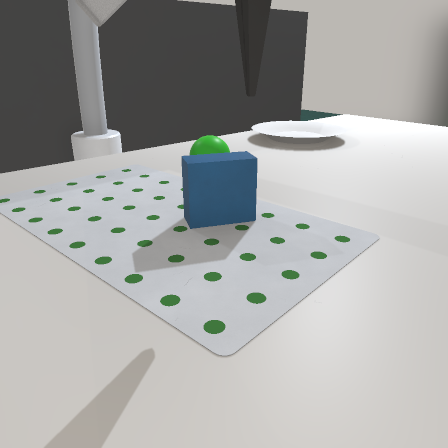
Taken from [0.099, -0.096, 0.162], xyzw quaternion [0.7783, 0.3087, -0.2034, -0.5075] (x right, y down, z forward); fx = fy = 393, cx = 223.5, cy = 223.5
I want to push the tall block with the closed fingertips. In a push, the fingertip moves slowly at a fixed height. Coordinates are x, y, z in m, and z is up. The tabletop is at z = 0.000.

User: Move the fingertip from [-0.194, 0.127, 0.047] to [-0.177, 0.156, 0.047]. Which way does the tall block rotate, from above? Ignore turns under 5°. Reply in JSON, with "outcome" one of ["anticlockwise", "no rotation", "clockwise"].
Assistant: {"outcome": "no rotation"}
